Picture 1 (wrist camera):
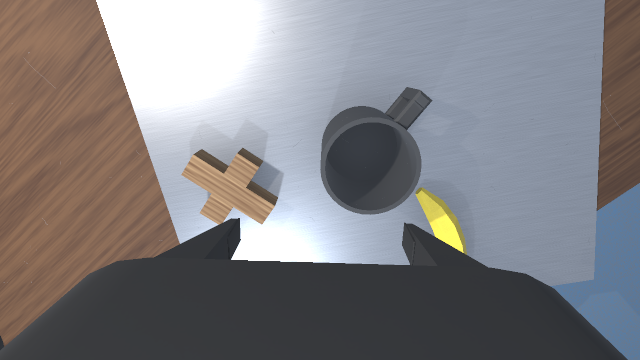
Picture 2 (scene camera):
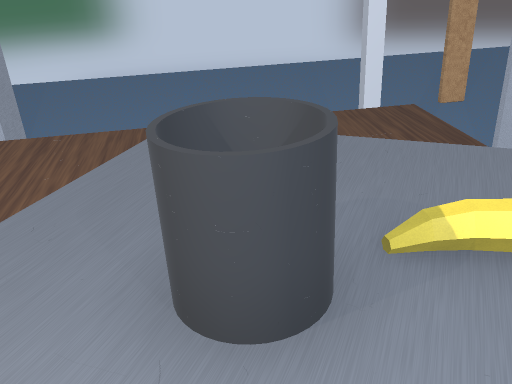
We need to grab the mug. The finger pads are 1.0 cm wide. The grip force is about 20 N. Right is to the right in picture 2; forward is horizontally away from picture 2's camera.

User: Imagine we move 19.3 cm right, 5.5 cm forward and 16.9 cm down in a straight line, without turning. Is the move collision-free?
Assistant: Yes
